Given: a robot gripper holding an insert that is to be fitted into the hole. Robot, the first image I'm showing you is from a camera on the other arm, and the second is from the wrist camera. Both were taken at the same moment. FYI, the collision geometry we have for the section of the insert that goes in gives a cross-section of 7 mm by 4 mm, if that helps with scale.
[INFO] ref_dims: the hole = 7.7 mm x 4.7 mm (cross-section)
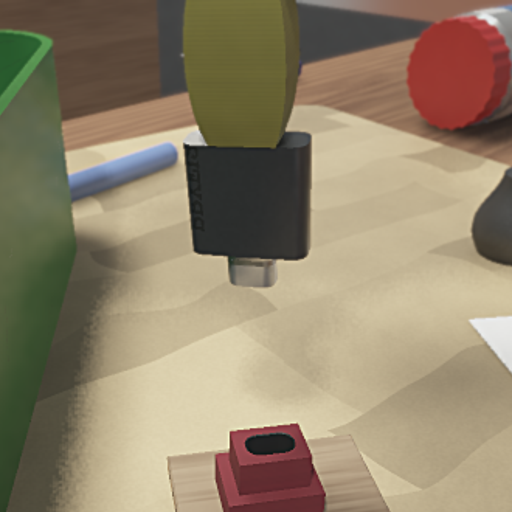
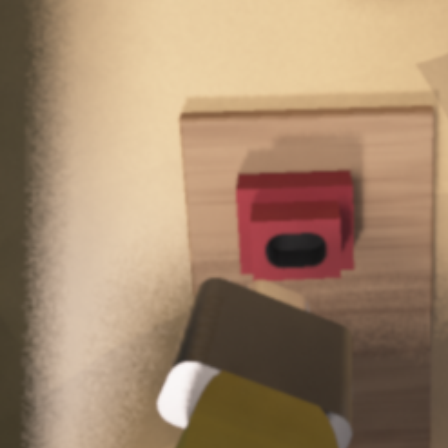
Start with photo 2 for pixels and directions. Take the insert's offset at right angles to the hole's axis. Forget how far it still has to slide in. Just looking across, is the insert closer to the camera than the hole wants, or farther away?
closer
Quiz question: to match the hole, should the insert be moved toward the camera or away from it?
Away from it
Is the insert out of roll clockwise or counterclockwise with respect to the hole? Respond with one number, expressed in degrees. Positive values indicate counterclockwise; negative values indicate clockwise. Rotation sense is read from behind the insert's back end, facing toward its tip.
-25
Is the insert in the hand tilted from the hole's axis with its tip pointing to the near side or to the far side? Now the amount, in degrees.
0°
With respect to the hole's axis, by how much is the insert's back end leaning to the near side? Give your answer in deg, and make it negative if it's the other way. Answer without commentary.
0
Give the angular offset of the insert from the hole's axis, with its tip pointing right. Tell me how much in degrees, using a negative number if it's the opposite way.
4
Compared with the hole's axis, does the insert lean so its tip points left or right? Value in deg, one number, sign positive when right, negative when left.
4
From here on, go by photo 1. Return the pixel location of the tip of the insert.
(253, 280)
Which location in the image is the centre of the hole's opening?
(270, 443)
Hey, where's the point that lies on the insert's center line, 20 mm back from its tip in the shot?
(247, 141)
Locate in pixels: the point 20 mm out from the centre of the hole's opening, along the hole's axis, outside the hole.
(275, 335)
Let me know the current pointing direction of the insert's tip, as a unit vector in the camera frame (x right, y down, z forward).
[0.05, 0.81, 0.58]
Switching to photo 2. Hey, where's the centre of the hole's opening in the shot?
(296, 250)
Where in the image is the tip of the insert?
(275, 302)
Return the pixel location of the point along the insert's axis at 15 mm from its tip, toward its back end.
(261, 383)
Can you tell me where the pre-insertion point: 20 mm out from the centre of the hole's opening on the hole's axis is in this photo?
(297, 328)
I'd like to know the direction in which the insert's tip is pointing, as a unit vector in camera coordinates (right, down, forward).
[-0.04, -0.35, 0.93]
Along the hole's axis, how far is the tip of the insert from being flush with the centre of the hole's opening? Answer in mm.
25.5 mm
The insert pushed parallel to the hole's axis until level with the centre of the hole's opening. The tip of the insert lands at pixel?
(278, 205)
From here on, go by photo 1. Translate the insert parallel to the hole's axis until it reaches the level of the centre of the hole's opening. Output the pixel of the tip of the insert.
(248, 420)
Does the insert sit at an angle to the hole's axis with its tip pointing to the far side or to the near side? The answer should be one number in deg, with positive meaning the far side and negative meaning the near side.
1
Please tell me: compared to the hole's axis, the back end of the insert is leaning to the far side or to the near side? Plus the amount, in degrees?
1° to the near side
